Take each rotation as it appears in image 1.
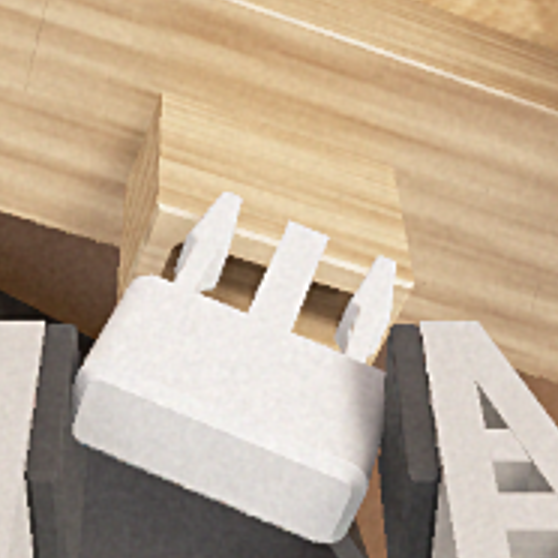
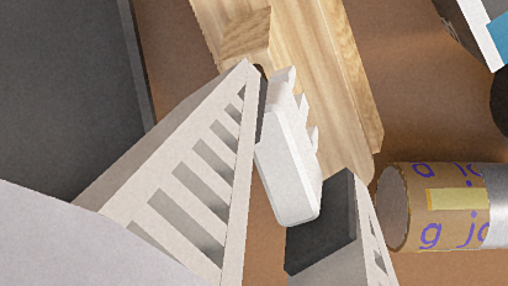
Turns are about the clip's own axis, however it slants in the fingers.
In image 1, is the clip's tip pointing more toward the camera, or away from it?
away

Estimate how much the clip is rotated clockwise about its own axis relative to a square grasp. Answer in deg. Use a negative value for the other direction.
19
